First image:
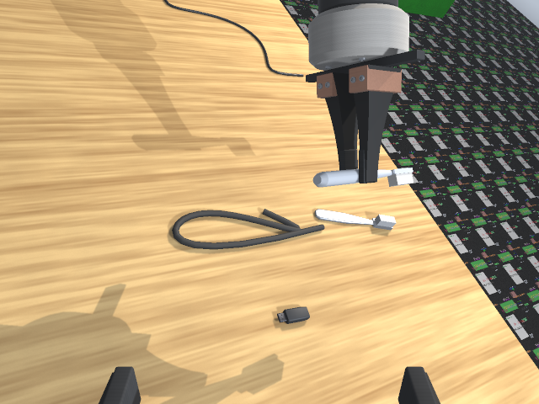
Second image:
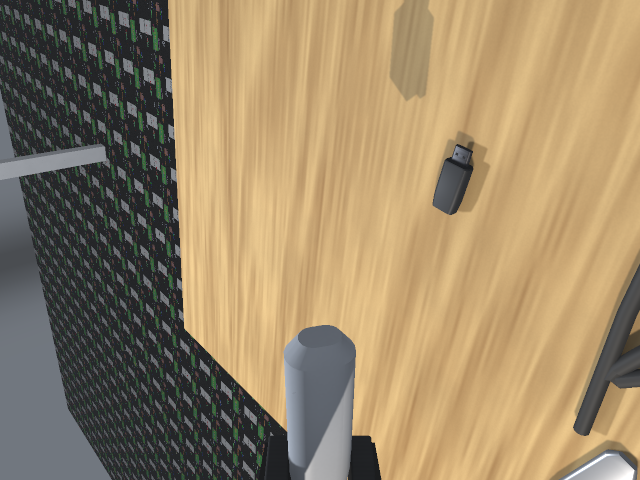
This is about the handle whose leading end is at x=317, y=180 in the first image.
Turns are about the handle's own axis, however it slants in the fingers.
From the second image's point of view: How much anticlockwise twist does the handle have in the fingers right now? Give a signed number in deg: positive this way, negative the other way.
+13.7
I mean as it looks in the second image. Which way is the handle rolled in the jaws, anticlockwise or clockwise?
Anticlockwise
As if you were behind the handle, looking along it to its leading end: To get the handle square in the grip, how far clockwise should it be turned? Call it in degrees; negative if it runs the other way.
-13.7
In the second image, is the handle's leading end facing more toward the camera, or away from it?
Toward
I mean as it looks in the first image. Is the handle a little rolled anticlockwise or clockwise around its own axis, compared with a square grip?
Anticlockwise
